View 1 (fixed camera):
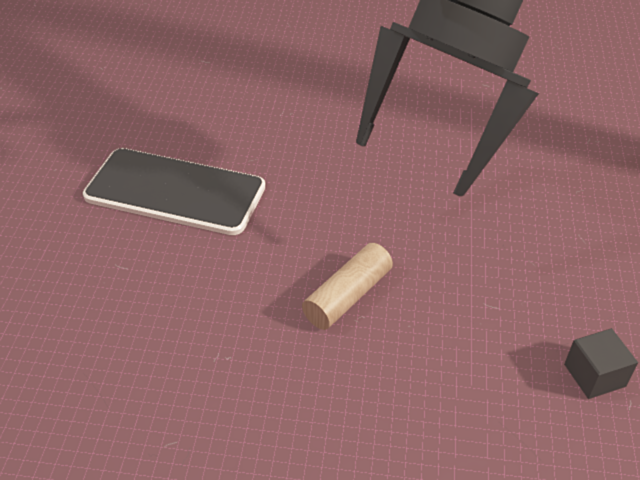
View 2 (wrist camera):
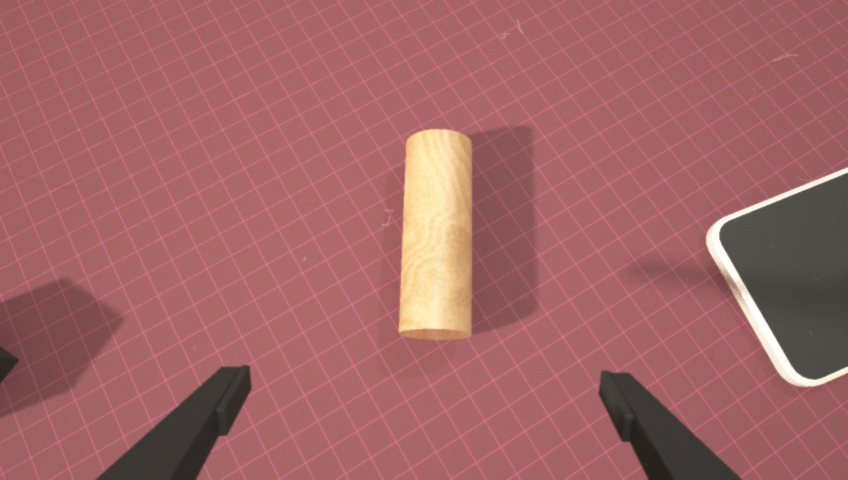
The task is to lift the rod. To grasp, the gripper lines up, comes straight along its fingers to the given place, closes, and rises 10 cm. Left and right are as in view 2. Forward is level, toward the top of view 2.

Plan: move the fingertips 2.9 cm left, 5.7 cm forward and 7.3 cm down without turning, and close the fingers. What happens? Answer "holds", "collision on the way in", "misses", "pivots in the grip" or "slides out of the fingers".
collision on the way in
